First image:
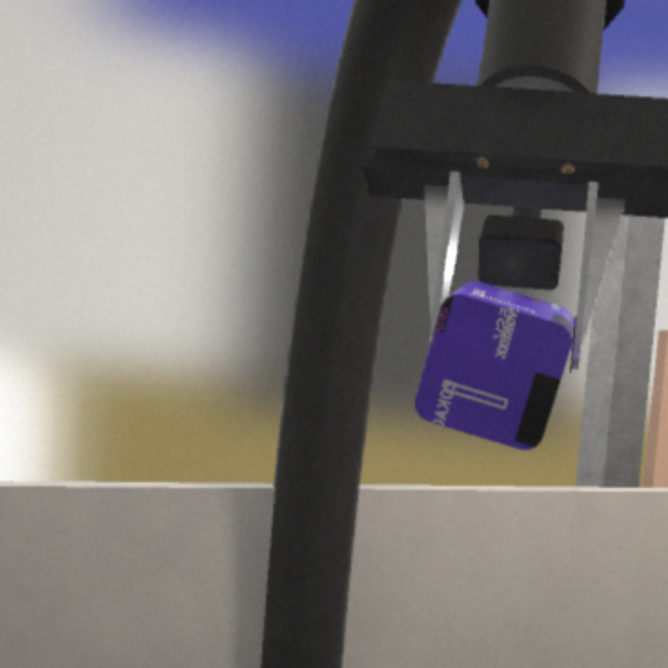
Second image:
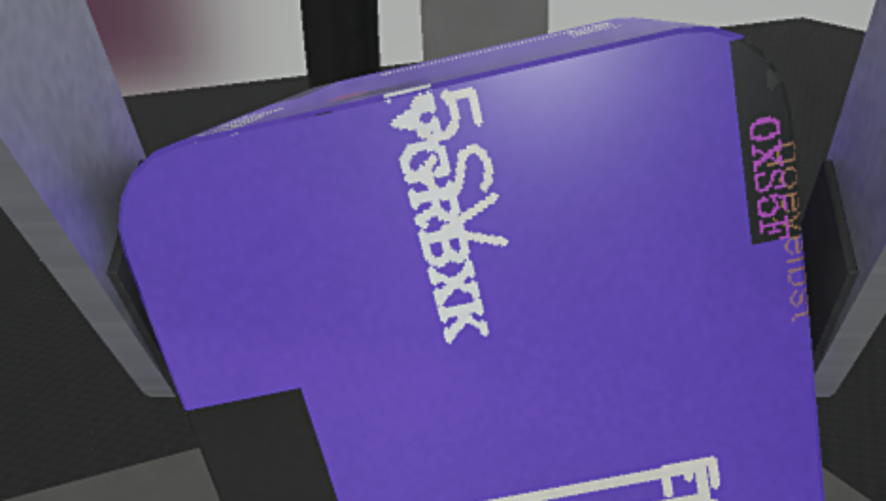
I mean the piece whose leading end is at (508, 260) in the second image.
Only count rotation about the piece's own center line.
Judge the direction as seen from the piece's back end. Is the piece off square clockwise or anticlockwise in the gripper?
anticlockwise

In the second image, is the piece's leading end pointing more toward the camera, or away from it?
away

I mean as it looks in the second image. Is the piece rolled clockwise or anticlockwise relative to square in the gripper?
anticlockwise
